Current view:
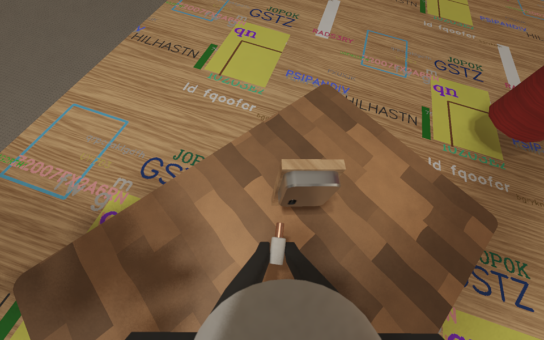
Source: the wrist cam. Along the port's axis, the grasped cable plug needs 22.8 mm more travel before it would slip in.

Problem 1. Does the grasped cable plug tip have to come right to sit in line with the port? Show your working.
Leading end at (280, 223), port at (292, 202)
Gap along the axis ≈ 22.8 mm
Pushed straight in, it lands at (278, 196)
Its miss has a component of 13.1 px left
Scale that way ≈ 1.13 px/mm
Offset = 13.1 / 1.13 = 11.6 mm
Answer: Yes

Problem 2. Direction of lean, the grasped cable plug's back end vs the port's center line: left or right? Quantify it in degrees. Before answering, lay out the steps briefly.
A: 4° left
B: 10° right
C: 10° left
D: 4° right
Leading end at (280, 223)
20 mm back along its center line: (277, 250)
If it were straight, that would be at (281, 250)
The difference has a component of 4.6 px left
At about 1.31 px/mm, that's 4.6 / 1.31 = 3.5 mm
Its back end leans asin(3.5 / 20) = 10° that way, so its leading end points right
Answer: C
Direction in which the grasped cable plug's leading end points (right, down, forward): [0.13, -0.92, 0.38]
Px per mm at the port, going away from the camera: 0.3
